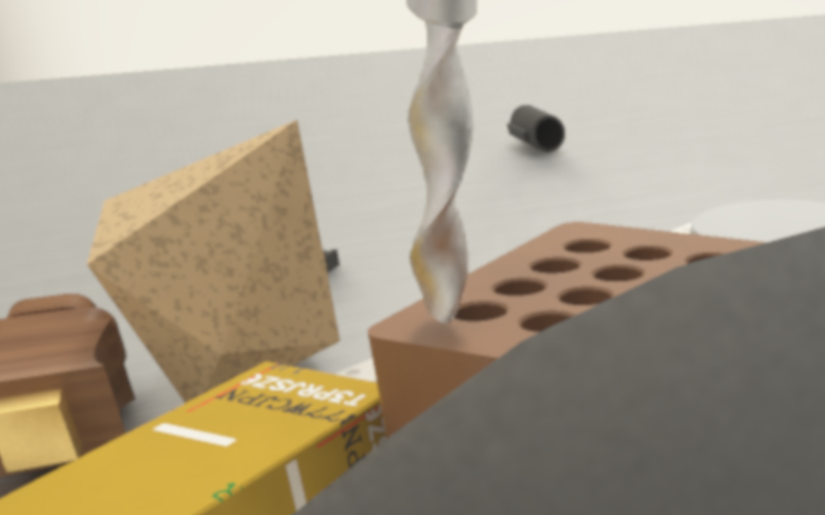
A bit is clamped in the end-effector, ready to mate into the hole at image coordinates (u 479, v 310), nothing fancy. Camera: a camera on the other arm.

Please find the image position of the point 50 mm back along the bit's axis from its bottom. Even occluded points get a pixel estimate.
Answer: (441, 81)
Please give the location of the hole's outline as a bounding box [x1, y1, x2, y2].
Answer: [451, 301, 506, 320]
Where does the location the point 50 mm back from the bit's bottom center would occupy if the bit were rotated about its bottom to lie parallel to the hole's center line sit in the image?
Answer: (403, 58)
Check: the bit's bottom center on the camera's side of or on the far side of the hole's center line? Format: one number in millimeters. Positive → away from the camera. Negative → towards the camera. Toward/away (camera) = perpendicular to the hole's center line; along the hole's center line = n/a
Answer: -5.9
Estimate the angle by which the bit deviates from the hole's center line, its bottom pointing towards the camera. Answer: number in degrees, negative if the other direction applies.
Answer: -16.7
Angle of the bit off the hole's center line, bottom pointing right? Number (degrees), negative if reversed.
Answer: -7.3
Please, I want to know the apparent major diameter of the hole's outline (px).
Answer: 55 px
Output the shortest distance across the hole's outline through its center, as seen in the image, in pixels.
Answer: 19 px
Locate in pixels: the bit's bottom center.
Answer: (438, 307)
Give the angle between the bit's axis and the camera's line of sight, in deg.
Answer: 54.1°
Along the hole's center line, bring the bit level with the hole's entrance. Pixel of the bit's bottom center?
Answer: (440, 323)
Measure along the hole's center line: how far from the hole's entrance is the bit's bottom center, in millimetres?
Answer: 3.8 mm
